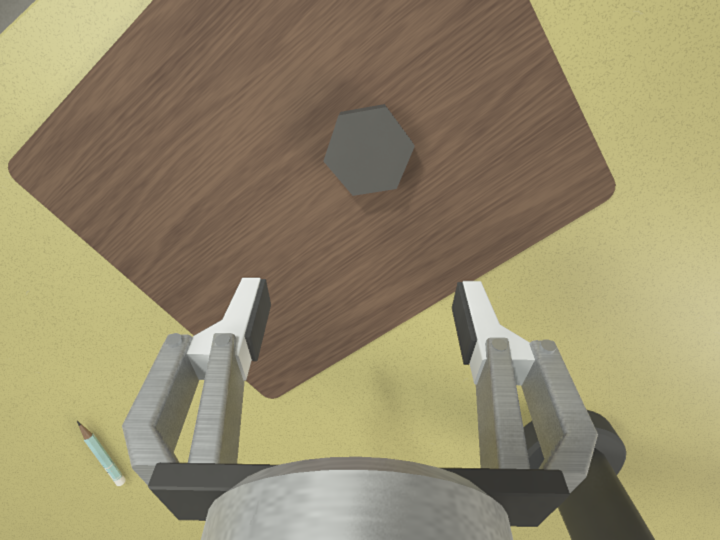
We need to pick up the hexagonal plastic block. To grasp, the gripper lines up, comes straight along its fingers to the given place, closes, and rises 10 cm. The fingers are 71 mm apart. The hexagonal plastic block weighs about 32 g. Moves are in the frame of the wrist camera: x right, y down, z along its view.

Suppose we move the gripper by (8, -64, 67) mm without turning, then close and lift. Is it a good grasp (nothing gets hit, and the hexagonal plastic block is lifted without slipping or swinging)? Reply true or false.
false

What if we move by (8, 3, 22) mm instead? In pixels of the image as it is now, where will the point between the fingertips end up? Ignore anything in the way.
(379, 296)

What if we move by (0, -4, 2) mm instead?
(361, 281)

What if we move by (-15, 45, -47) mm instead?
(306, 475)

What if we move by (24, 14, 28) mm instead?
(415, 321)
